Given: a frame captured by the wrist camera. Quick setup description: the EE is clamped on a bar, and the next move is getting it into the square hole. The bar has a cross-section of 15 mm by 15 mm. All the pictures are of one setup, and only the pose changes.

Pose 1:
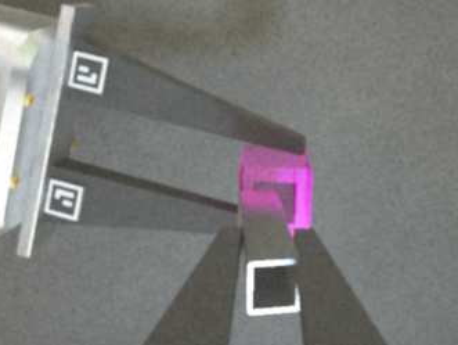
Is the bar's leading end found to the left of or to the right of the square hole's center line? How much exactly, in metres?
0.0065 m left

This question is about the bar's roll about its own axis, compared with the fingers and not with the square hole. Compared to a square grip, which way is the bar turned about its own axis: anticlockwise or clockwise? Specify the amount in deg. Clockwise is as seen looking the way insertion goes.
0 degrees

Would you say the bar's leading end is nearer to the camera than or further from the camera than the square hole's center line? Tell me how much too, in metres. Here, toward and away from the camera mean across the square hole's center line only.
0.0013 m further

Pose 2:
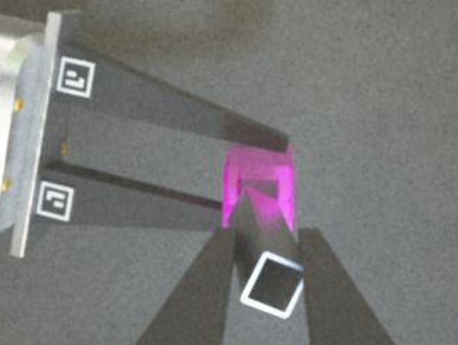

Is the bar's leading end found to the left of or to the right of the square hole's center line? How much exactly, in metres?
0.0017 m left

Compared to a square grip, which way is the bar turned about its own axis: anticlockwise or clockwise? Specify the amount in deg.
27 degrees clockwise

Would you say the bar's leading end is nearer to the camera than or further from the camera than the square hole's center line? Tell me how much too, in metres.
0.0001 m nearer

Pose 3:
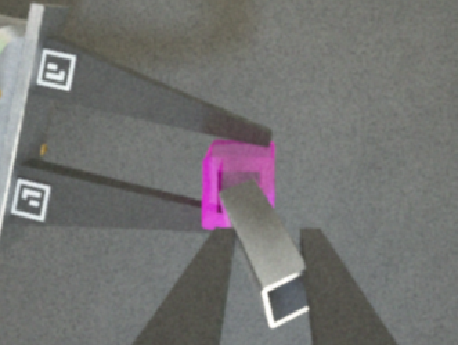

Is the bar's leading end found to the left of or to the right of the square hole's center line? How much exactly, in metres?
0.0015 m right

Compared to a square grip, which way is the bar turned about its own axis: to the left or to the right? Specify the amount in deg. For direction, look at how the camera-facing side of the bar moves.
11 degrees left

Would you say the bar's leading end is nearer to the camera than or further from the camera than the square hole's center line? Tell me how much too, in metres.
0.0007 m further

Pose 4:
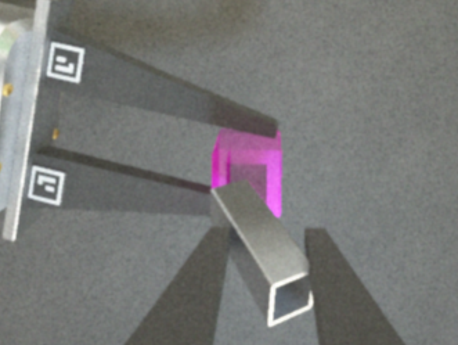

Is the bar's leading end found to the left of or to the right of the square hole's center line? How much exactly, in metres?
0.0055 m left

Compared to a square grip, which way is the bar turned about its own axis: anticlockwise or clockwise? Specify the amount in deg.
3 degrees clockwise

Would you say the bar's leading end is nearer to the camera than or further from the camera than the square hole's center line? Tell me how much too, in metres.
0.0009 m further

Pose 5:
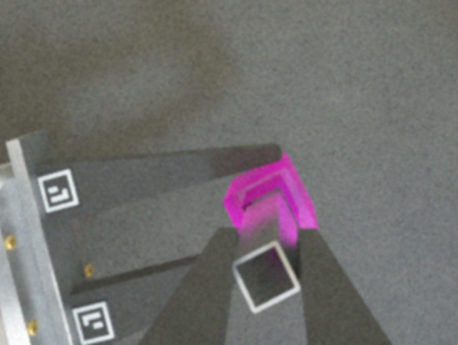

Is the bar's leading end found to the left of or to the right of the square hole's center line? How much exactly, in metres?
0.0002 m right

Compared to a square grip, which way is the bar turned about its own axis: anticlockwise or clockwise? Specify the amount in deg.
28 degrees anticlockwise

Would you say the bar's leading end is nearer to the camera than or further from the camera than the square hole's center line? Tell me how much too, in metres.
0.0002 m further

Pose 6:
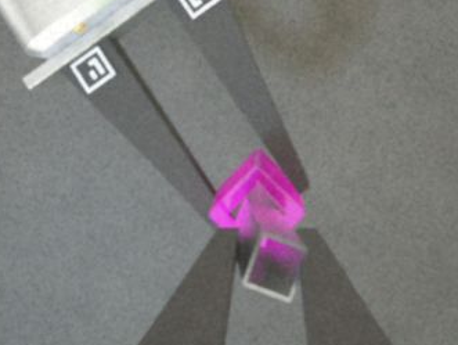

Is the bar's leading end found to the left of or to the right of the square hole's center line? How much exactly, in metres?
0.0003 m left

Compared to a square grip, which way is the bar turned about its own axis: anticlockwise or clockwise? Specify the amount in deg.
21 degrees clockwise

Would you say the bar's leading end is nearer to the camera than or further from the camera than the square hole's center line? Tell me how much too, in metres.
0.0001 m nearer

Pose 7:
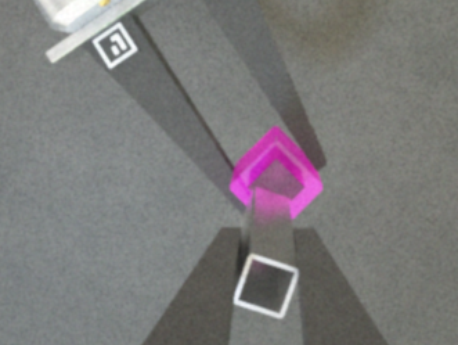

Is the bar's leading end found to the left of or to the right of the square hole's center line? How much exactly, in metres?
0.0043 m left

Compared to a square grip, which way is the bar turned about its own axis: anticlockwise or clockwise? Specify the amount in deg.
19 degrees clockwise

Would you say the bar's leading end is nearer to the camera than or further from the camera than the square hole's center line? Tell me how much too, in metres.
0.0041 m further

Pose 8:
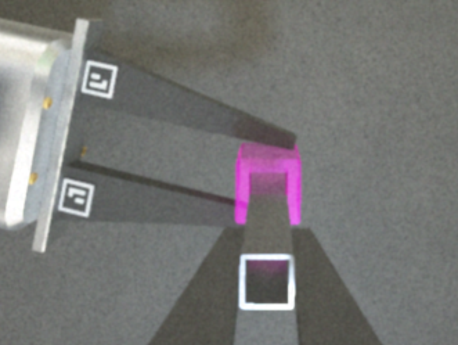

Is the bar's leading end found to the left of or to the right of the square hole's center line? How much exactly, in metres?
0.0000 m

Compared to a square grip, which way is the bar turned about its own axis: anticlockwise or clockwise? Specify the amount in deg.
0 degrees

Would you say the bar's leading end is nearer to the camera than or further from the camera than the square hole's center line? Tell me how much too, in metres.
0.0000 m
